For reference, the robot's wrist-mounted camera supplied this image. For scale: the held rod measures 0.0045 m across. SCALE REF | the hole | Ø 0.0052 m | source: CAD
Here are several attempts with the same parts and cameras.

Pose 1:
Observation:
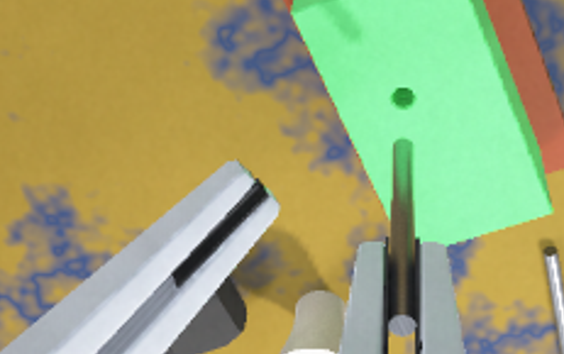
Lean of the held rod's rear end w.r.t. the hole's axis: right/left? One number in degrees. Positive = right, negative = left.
0
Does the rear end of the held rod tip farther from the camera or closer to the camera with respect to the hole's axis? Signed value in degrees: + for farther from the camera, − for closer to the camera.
0
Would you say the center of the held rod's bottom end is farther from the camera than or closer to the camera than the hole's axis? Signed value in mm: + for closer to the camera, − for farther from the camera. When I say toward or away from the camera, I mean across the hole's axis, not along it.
0
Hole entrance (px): (403, 98)
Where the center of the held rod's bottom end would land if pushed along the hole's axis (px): (403, 98)
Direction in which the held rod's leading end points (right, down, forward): [0.01, -0.45, 0.90]

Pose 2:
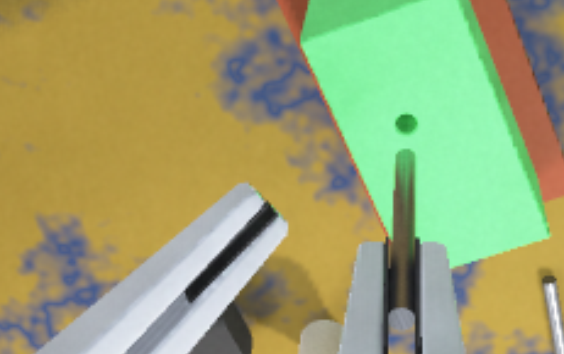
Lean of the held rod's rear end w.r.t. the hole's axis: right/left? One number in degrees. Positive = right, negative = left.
-1
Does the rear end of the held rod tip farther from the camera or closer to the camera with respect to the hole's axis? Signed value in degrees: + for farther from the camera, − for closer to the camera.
-1
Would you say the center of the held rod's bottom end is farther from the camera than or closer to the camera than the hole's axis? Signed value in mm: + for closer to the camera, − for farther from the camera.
7
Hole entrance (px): (406, 124)
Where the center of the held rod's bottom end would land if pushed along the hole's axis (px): (405, 98)
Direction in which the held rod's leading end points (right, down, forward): [0.03, -0.38, 0.93]

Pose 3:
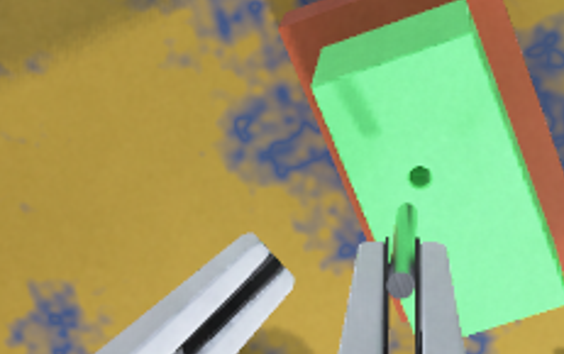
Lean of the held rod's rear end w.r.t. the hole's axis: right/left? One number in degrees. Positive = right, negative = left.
-1
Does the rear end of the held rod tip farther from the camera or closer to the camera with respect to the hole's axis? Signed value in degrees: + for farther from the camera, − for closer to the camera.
-14
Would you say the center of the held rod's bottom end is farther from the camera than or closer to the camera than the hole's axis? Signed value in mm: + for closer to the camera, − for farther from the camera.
-1
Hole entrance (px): (420, 177)
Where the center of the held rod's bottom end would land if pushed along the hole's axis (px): (407, 181)
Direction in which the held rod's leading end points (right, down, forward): [0.03, -0.05, 1.00]

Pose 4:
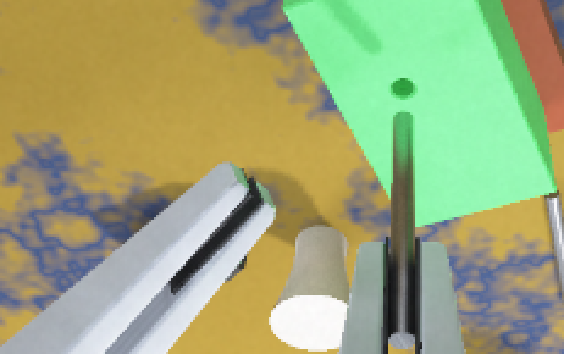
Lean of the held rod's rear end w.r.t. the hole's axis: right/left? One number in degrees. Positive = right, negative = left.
0
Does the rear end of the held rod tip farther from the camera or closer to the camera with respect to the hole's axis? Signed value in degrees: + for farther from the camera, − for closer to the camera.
0
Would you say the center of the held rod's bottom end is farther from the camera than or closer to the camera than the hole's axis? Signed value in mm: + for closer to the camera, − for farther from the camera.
2
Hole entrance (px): (403, 88)
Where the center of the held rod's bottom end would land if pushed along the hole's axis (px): (403, 80)
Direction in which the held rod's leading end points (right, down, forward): [0.01, -0.61, 0.79]

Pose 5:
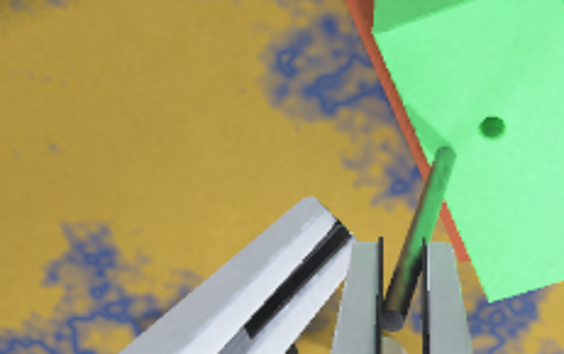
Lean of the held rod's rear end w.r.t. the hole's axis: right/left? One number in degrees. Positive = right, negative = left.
-11
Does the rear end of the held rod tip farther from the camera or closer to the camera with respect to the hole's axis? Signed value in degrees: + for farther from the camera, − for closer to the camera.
-2
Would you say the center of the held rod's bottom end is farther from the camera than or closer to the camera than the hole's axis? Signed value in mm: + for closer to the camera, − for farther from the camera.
-5
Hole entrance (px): (492, 128)
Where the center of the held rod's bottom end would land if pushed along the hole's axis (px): (445, 153)
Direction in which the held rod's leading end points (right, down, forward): [0.21, -0.40, 0.89]

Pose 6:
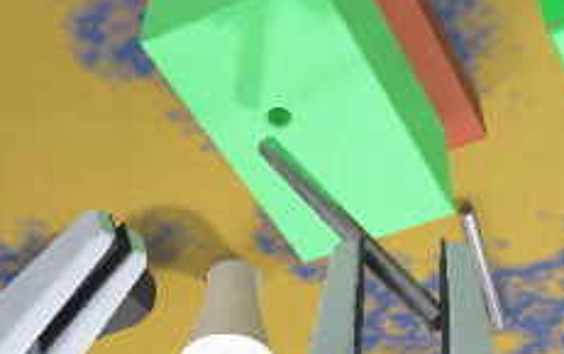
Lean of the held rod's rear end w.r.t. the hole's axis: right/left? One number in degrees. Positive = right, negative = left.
34
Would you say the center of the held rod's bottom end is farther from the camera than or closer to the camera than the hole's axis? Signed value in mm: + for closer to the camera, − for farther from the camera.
-1
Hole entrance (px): (279, 118)
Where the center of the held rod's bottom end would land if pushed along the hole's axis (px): (268, 121)
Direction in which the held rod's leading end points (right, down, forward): [-0.61, -0.48, 0.63]

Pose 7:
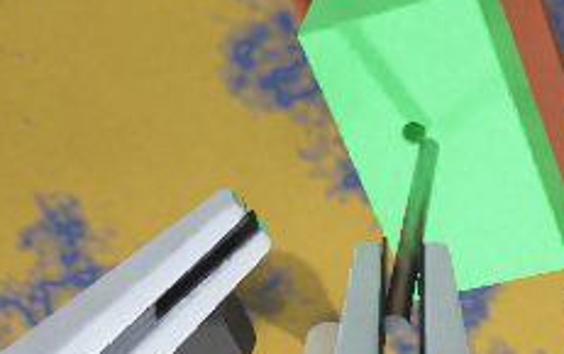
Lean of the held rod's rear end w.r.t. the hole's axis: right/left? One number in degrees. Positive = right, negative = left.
-1
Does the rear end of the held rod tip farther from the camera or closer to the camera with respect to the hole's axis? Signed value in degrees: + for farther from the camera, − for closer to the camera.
1
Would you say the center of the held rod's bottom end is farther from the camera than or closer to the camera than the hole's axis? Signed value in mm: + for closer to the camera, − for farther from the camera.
0
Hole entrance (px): (414, 133)
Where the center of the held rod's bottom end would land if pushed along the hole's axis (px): (430, 137)
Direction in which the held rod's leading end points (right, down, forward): [0.14, -0.45, 0.88]

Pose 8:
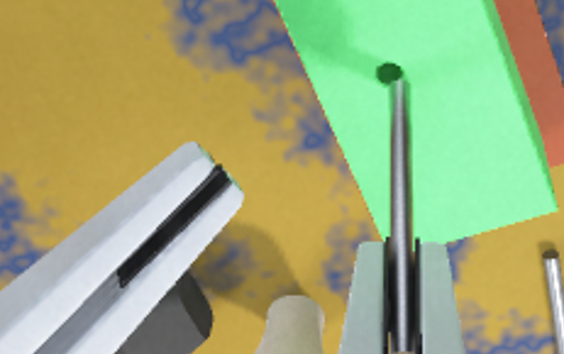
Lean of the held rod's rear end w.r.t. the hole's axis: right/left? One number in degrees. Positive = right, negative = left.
1
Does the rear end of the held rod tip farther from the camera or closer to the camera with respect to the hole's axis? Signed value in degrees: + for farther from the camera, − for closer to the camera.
28
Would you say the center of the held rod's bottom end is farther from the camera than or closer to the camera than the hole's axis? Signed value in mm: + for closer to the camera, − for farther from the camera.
-2
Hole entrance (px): (389, 75)
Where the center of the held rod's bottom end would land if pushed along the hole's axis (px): (400, 83)
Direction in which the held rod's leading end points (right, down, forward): [0.00, -0.81, 0.58]
